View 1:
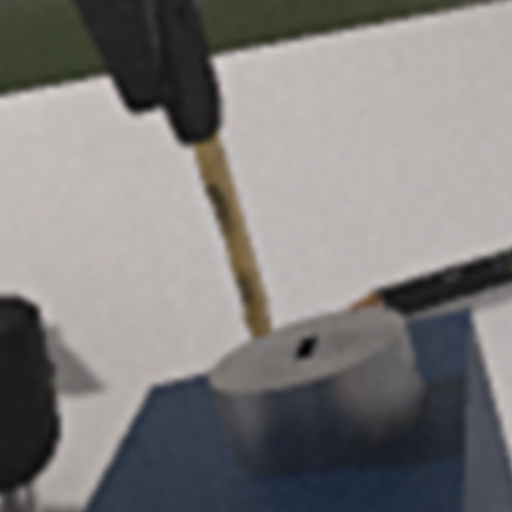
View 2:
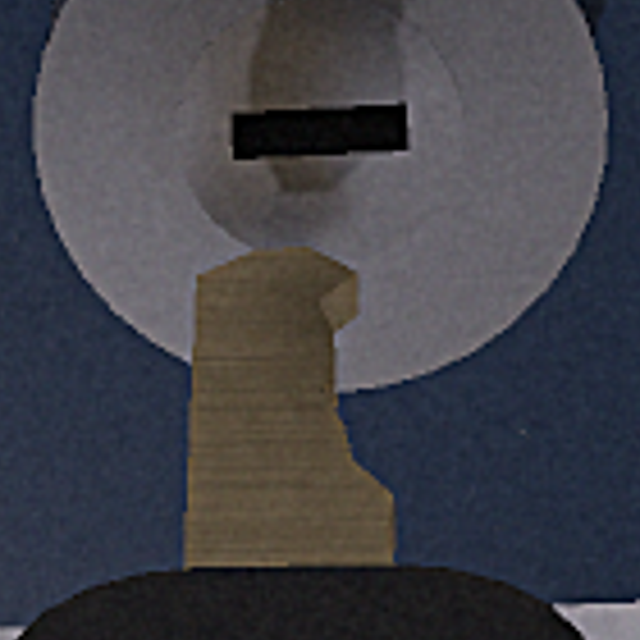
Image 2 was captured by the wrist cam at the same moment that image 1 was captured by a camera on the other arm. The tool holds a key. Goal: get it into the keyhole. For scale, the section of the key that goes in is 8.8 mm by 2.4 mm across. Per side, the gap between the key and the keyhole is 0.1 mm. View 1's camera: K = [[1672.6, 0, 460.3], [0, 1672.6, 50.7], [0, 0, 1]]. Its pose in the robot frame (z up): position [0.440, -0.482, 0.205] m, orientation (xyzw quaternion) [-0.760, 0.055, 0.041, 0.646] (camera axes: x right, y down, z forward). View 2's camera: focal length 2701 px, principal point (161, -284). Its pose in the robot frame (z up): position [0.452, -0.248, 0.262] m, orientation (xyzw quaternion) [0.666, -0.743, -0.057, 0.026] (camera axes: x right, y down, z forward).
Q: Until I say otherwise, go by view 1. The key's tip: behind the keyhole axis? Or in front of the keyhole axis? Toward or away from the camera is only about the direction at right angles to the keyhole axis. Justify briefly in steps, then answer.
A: View 1: tip at (262, 334), keyhole at (306, 348)
View 2: tip at (284, 269), keyhole at (319, 131)
Let g be the gap along the axis, d the offset away from view 1's camera, and s the offset to the right in view 1
s ≈ -5.6 mm
In view 1 it looks 3.9 mm out along the axis: 0.96 g + 0.3 d = 3.9
In view 2 it looks -2.3 mm across the axis (right is positive): -0.98 d - 0.2 s = -2.3
Solving: g = 3.0 mm, d = 3.5 mm
Answer: behind

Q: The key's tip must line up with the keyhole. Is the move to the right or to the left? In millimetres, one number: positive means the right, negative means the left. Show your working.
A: Tip at (262, 334), keyhole at (306, 348)
Gap along the axis ≈ 3.0 mm
Pushed straight in, it lands at (267, 352)
Its miss has a component of 38.5 px to the left
Scale that way ≈ 6.89 px/mm
Offset = 38.5 / 6.89 = 5.6 mm
Answer: 5.6

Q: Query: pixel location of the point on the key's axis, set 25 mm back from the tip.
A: (215, 173)

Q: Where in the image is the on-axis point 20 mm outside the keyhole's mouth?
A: (269, 219)

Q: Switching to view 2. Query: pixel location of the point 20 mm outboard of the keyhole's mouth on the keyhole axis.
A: (331, 306)

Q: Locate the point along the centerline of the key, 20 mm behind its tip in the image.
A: (290, 469)

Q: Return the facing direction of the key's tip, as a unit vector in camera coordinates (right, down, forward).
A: [0.03, -0.24, 0.97]

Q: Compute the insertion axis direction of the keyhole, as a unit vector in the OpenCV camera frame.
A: [0.03, -0.24, 0.97]

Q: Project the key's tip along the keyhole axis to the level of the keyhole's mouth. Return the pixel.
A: (283, 244)
